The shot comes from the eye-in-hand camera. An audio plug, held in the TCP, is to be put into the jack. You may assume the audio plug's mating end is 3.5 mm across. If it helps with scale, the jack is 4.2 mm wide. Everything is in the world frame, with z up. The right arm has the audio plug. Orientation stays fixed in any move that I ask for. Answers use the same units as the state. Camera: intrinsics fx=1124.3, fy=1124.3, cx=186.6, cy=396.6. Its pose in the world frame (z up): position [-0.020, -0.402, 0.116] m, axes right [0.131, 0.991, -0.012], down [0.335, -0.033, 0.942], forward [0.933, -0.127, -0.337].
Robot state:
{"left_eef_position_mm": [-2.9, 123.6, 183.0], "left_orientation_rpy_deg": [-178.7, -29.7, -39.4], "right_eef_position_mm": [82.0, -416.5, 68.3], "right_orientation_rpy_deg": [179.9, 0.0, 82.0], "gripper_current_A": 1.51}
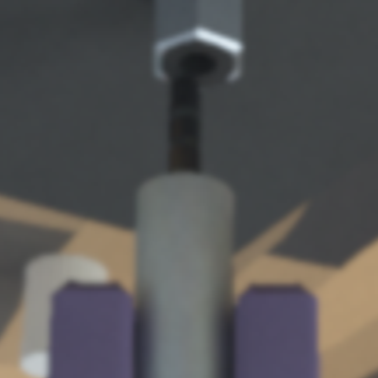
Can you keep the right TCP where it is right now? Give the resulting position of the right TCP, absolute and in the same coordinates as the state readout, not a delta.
[82.0, -416.5, 68.3]
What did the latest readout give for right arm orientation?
[179.9, 0.0, 82.0]
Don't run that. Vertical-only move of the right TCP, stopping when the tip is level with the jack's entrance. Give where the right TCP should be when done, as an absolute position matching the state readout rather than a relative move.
[82.0, -416.5, 68.1]
